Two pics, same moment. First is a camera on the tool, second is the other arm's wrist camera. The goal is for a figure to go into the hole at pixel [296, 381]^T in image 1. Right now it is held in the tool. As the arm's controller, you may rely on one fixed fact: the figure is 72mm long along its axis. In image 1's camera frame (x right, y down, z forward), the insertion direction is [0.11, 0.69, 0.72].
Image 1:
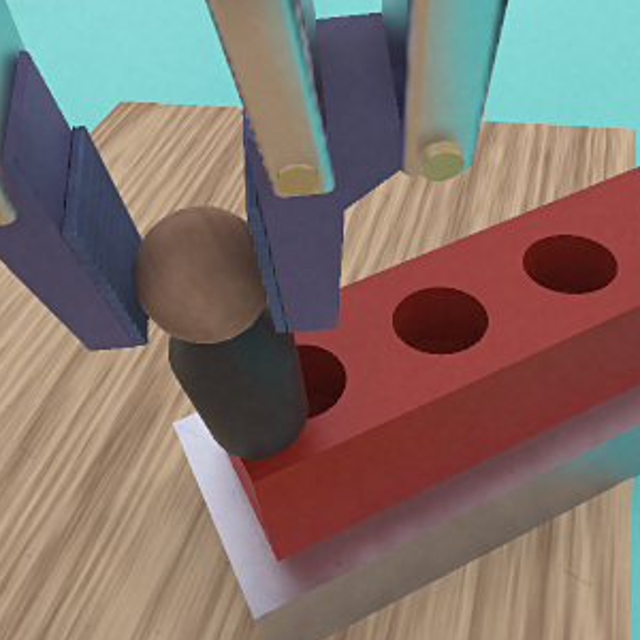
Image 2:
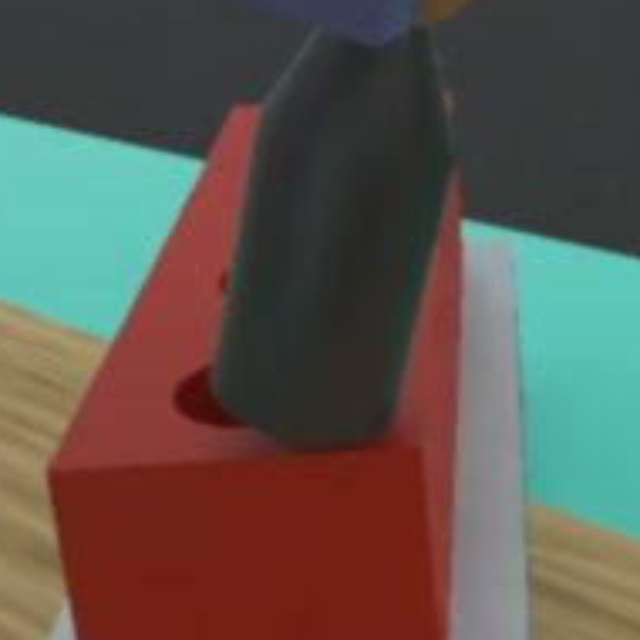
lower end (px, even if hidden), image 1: (257, 410)
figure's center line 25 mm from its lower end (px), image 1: (240, 367)
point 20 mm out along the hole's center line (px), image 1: (285, 324)
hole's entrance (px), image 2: (265, 386)
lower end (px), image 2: (304, 394)
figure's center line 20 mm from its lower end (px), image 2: (332, 255)
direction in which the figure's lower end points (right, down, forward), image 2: [-0.22, 0.88, 0.42]
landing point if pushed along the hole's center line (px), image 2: (307, 425)
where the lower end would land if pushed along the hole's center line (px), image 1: (260, 421)
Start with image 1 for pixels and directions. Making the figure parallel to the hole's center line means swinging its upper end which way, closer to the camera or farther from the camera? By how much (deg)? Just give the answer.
18° farther
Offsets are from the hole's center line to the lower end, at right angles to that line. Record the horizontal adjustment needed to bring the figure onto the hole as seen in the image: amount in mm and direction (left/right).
10.8 mm right
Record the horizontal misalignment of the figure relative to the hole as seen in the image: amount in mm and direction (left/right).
10.8 mm left
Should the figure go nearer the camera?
No
